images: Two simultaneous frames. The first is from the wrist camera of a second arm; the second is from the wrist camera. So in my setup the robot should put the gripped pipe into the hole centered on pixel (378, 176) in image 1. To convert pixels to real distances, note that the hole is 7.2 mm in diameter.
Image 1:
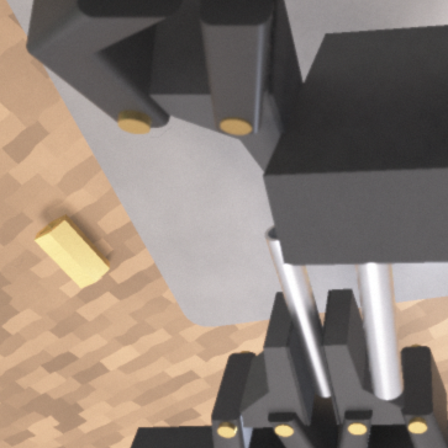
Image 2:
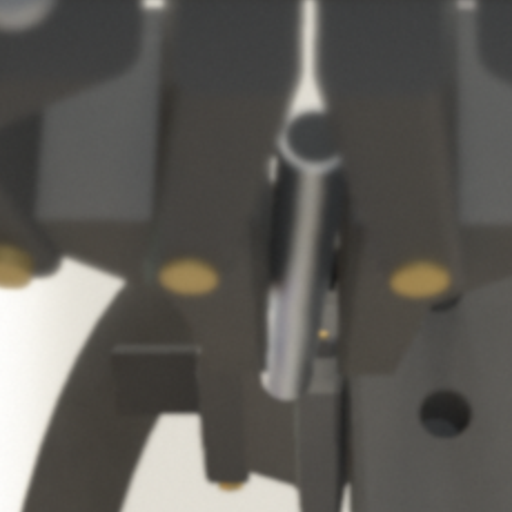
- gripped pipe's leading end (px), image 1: (279, 231)
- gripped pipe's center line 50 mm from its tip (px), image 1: (326, 385)
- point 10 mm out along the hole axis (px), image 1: (383, 219)
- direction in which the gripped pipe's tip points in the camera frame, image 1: [-0.15, -0.74, -0.65]
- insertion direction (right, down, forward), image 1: [-0.10, -0.76, -0.64]
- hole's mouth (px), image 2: (445, 413)
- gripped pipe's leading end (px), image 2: (287, 376)
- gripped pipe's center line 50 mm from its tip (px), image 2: (314, 143)
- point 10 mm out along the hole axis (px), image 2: (455, 384)
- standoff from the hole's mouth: 11.5 mm
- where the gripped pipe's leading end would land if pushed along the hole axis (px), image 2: (287, 410)
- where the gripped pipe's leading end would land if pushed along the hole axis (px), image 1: (268, 184)

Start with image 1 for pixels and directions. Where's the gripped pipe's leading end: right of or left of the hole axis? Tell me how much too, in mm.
left, 21.5 mm

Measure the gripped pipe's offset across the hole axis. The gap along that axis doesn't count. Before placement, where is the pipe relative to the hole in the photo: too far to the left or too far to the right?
It's too far to the left.

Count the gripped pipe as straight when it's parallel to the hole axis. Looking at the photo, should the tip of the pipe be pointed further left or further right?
It should be pointed further right.

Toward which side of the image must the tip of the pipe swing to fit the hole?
Right

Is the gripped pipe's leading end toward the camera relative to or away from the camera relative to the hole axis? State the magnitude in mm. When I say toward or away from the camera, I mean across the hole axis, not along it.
away, 3.9 mm

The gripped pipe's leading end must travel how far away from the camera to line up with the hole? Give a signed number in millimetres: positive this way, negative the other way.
-3.9

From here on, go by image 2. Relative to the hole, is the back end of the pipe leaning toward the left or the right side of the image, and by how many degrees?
Toward the right side, 3 degrees
